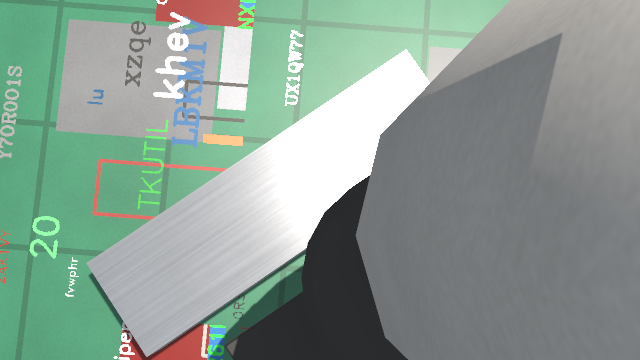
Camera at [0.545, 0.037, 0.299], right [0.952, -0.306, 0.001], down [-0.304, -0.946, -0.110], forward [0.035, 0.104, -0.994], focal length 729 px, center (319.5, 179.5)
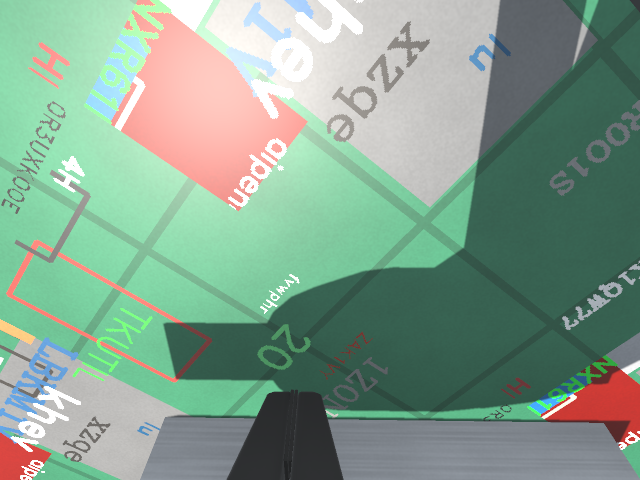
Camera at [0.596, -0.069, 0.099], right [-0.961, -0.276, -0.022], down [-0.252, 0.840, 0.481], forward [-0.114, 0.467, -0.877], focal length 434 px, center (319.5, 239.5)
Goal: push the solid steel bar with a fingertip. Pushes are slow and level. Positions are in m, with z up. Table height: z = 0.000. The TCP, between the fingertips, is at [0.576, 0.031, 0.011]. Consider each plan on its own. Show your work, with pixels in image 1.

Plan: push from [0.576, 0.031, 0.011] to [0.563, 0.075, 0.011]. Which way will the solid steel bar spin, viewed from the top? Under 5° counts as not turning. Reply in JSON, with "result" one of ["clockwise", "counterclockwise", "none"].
Center of mass: [281, 202]
Path: [398, 250] to [332, 154]
Looking along the push, its line passes 0.027 m right of the center of mass.
Pushing on the right turns it counterclockwise.
Answer: {"result": "counterclockwise"}

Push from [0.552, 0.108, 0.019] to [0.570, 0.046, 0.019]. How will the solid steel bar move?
Center of mass: [281, 202]
Path: [280, 82] to [373, 217]
Looking along the push, its line passes 0.026 m left of the center of mass.
Pushing on the left turns it clockwise.
Answer: It slides, and turns clockwise by about 35° (seen from above).

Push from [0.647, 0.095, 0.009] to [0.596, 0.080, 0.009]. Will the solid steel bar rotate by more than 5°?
Center of mass: [281, 202]
Path: [513, 46] to [404, 119]
The line of the push goes through the center of mass.
That leaves almost no lever to turn it.
Answer: No.

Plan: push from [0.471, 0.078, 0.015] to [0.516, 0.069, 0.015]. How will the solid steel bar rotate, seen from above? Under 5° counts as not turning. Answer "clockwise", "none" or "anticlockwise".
Center of mass: [281, 202]
Path: [104, 218] to [221, 205]
Looking along the push, its line passes 0.001 m left of the center of mass.
The fingertip meets that side 62° from head-on, so it slides along it, and the force ends up right of the center of mass.
That turns it counterclockwise.
Answer: anticlockwise

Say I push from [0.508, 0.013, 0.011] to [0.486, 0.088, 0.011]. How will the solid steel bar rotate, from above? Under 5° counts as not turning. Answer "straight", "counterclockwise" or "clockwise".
Center of mass: [281, 202]
Path: [246, 350] to [135, 182]
Looking along the push, its line passes 0.043 m left of the center of mass.
Pushing on the left turns it clockwise.
Answer: clockwise
